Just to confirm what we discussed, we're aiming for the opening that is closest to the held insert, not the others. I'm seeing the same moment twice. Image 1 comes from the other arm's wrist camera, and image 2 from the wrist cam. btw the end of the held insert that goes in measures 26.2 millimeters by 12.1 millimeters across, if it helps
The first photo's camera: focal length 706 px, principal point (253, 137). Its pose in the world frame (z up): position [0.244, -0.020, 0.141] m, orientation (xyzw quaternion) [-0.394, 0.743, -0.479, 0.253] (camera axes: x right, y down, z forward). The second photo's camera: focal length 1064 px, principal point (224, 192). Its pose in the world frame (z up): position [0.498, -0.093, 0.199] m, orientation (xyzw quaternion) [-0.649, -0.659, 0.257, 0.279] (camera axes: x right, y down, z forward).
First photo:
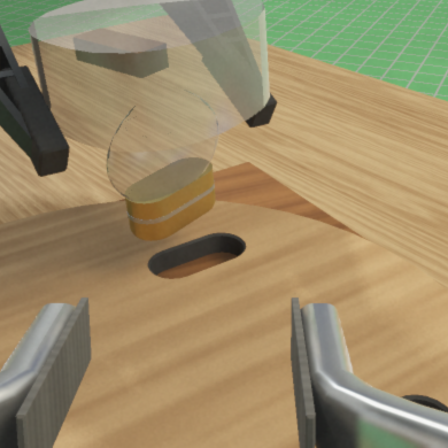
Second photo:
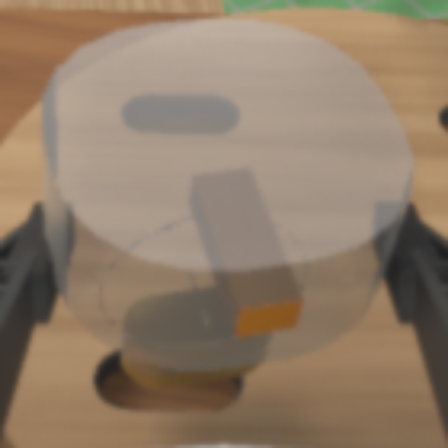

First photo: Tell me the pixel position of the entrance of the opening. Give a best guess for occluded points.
(198, 254)
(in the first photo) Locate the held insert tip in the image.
(174, 216)
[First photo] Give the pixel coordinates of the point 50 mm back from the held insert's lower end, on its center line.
(150, 32)
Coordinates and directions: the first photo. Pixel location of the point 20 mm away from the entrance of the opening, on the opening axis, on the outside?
(195, 188)
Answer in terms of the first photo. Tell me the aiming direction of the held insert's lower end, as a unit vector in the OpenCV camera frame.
[0.06, 0.90, 0.44]
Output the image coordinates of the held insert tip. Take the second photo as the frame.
(195, 355)
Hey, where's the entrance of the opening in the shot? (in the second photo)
(169, 378)
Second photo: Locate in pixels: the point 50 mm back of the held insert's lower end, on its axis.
(224, 151)
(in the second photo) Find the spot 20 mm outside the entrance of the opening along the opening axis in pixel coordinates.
(168, 311)
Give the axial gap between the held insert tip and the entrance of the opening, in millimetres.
11.9 mm
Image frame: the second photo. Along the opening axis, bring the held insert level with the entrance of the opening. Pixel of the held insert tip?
(194, 393)
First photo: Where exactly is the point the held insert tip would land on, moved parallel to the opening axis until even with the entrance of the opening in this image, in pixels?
(176, 254)
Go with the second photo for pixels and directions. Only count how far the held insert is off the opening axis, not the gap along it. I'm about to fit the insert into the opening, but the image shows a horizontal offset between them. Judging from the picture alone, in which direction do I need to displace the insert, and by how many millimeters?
Left, 4.7 mm.
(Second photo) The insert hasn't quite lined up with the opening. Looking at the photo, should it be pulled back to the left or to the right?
It should be pulled back to the left.
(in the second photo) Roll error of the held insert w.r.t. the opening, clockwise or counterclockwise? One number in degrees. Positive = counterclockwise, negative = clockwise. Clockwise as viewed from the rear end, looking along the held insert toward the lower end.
16
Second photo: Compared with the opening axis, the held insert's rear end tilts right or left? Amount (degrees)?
Right, 4°
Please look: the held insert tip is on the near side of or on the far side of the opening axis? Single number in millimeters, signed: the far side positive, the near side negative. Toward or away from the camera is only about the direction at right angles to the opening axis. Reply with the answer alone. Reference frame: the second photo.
-3.3
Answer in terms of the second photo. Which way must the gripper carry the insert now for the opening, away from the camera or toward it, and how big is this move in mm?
Away from the camera, 3.3 mm.
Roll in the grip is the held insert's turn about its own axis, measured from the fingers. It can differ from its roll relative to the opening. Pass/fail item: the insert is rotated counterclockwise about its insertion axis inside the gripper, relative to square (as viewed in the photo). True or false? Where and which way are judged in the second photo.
True
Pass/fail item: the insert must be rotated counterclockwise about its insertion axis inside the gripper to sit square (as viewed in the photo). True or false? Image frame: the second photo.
False
